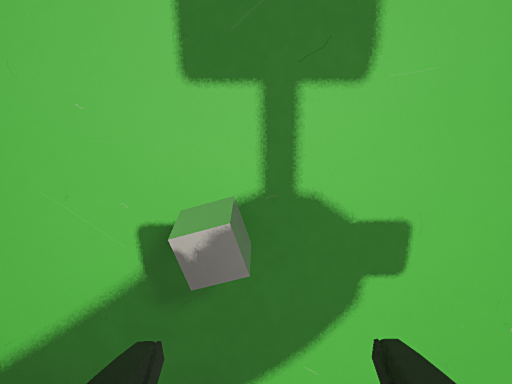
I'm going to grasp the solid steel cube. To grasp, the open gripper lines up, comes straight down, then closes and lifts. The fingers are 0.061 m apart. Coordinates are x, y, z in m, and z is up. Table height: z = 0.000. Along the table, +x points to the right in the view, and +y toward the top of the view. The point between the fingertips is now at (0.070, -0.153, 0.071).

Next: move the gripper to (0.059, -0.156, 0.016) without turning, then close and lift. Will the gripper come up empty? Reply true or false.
false

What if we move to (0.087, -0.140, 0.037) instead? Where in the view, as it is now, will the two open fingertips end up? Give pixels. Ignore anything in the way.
(227, 249) and (398, 246)

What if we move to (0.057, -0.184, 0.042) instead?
(155, 350) and (309, 348)

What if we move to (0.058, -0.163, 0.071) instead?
(126, 374) and (327, 372)

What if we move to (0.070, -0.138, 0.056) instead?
(169, 277) and (365, 274)

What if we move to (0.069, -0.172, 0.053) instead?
(177, 348) and (348, 347)
